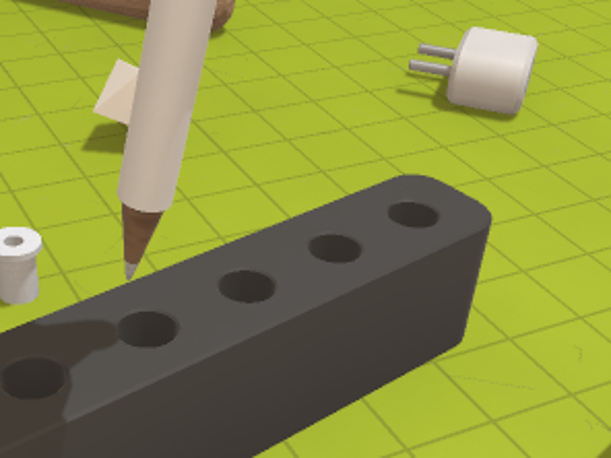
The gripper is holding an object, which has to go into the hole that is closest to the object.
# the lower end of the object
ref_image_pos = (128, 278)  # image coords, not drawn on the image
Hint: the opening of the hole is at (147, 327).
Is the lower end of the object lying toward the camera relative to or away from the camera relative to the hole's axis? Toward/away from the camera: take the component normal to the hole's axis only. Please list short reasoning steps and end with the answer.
Bottom at (128, 278), hole at (147, 327)
Gap along the axis ≈ 14.2 mm
Pushed straight in, it lands at (129, 332)
Its miss has a component of 4.9 px toward the camera
Scale that way ≈ 2.75 px/mm
Offset = 4.9 / 2.75 = 1.8 mm
Answer: toward

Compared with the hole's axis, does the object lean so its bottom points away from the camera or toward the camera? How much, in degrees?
away, 2 degrees

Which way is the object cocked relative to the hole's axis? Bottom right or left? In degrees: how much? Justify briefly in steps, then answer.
Bottom at (128, 278)
50 mm back along its center line: (173, 55)
If it were straight, that would be at (123, 47)
The difference has a component of 49.6 px right
At about 5.61 px/mm, that's 49.6 / 5.61 = 8.8 mm
Its upper end leans asin(8.8 / 50) = 10° that way, so its bottom points left
Answer: left, 10 degrees

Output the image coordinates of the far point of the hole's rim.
(146, 309)

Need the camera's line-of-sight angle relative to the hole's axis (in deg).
53 degrees

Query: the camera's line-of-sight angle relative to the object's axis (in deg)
54 degrees

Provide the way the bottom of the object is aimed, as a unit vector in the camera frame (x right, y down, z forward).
[-0.22, 0.74, 0.63]
